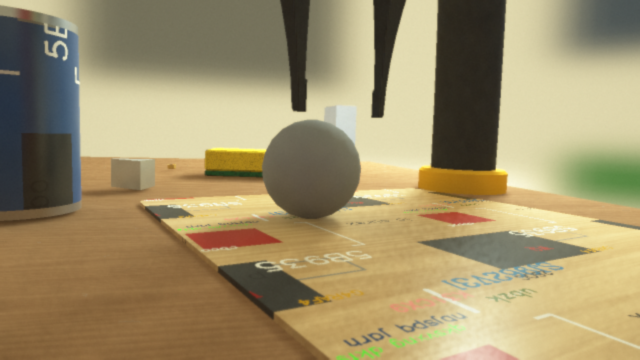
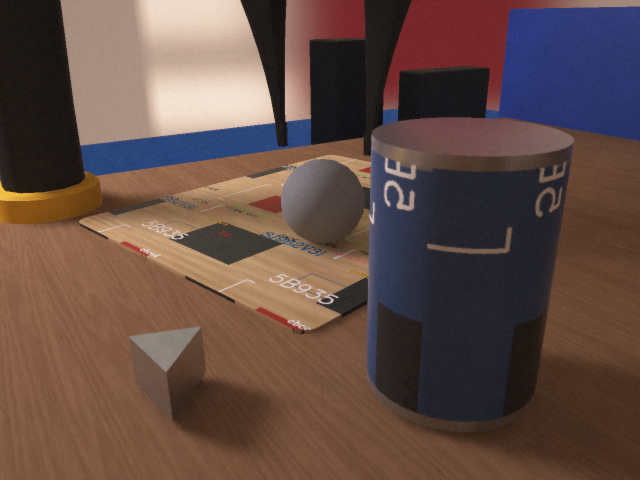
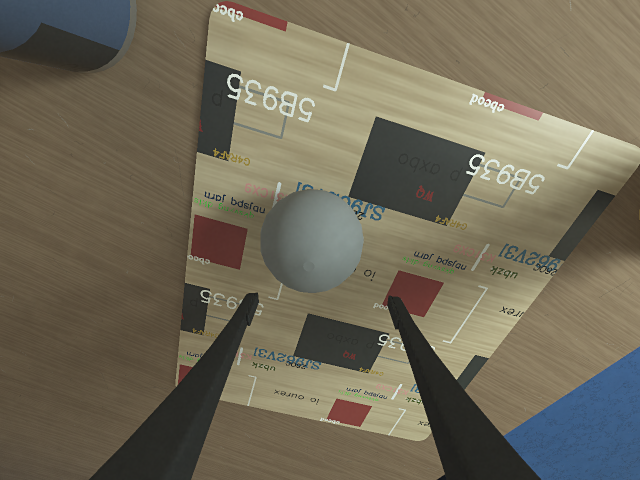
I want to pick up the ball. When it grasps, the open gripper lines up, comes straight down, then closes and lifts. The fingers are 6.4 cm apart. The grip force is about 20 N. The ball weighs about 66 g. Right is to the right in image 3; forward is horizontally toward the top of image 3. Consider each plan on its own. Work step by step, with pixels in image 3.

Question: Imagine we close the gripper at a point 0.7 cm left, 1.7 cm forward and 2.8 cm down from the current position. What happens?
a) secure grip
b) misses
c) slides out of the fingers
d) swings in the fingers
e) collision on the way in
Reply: Open fingertips: [255, 242] and [367, 245]
Their height above the table: 3.4 cm
Way in: clear.
The fingers overlap it by 2.5 cm from their tips.
Width at the pads: 5.8 cm
Once gripped, the pads press on it about 10° from head-on.
Weight: about 66 g
Center of mass: [312, 240], 0.0 cm horizontally from the middle of where it's gripped
The pads can hold that.
Answer: a

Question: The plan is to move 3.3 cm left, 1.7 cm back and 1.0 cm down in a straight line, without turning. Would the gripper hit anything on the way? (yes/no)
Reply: Path of the gripper's tip: [322, 298] to [264, 312]
Height above the table: 6.2 cm to 5.2 cm
Nothing is in the way.
Answer: no
